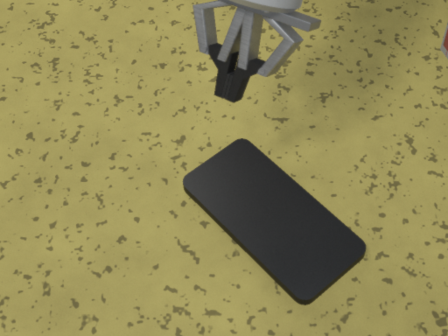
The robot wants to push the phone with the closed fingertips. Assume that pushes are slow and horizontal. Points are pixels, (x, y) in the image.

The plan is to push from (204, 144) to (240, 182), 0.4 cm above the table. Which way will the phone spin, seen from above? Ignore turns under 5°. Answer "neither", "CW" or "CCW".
neither
